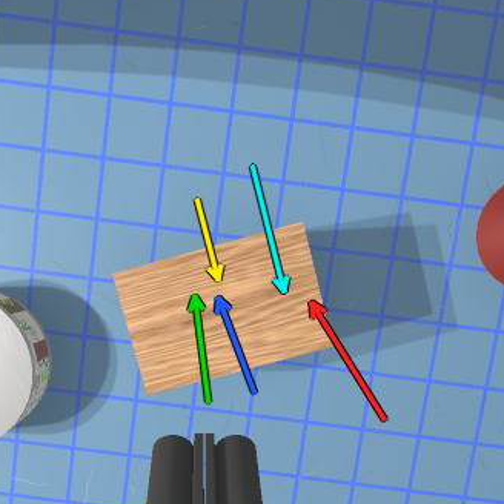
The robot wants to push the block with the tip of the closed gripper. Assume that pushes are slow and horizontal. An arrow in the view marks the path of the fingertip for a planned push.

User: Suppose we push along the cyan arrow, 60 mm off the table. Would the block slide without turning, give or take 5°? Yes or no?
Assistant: No
